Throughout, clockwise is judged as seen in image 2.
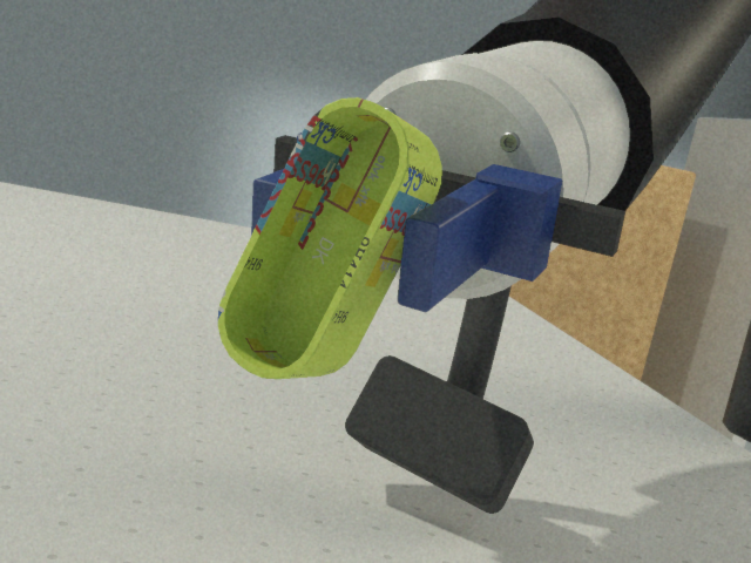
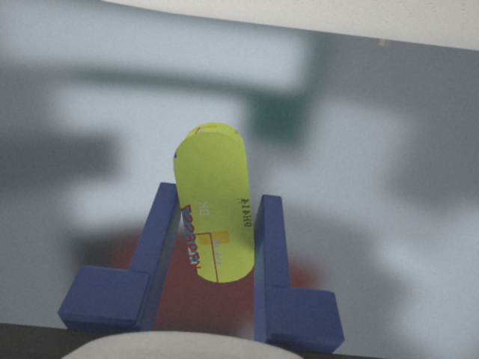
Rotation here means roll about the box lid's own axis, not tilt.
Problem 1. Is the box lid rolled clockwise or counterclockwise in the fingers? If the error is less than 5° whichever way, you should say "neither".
counterclockwise

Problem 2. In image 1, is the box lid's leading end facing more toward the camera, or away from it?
toward
